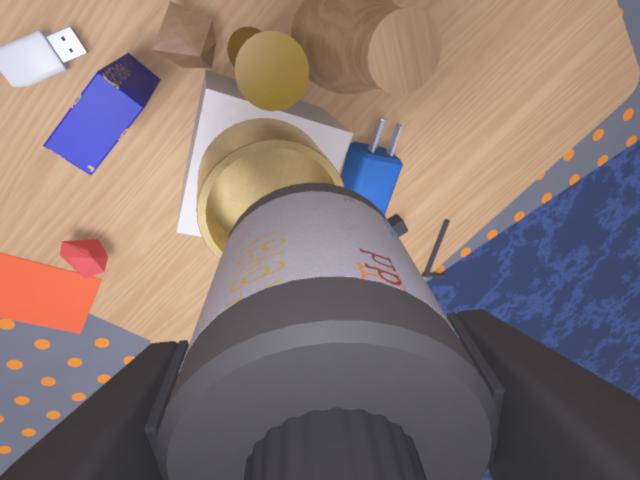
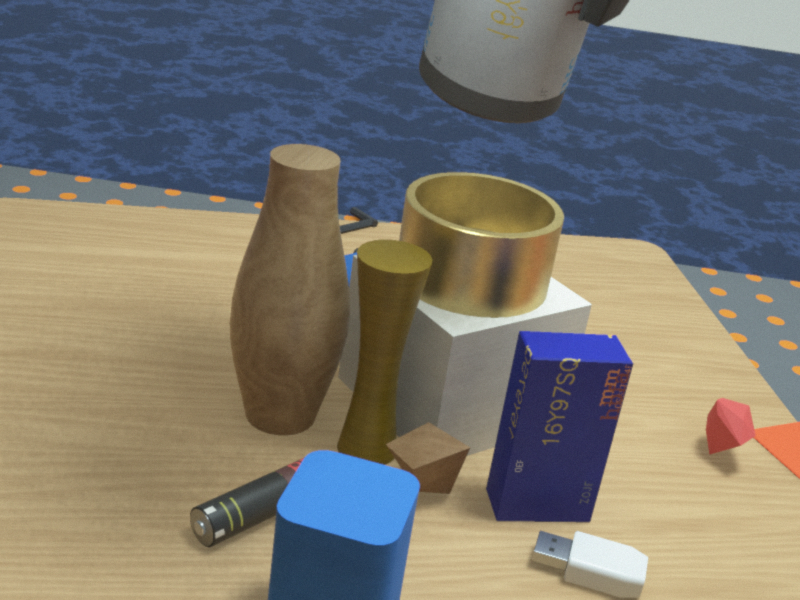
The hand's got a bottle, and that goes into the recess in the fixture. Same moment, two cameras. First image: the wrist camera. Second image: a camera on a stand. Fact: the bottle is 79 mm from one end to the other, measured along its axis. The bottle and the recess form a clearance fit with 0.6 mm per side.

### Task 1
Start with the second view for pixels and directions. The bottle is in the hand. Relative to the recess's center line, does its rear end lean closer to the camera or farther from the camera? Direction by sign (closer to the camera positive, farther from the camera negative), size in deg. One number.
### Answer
+10
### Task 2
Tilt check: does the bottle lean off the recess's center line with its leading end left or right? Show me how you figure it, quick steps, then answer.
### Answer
Leading end at (488, 86)
30 mm back along its center line: (511, 10)
If it were straight, that would be at (503, 3)
The difference has a component of 9.6 px right
At about 2.87 px/mm, that's 9.6 / 2.87 = 3.3 mm
Its rear end leans asin(3.3 / 30) = 6° that way, so its leading end points left
Answer: left
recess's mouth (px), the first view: (275, 214)
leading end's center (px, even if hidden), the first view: (312, 264)
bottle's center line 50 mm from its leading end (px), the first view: (324, 387)
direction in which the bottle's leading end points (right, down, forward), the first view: [-0.06, -0.42, 0.91]
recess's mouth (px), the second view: (485, 202)
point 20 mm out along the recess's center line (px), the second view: (494, 153)
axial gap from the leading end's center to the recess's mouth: 45.4 mm
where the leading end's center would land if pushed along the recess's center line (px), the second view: (468, 201)
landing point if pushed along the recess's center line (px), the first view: (286, 203)
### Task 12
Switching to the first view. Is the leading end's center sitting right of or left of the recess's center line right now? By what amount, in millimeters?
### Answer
right, 5.8 mm
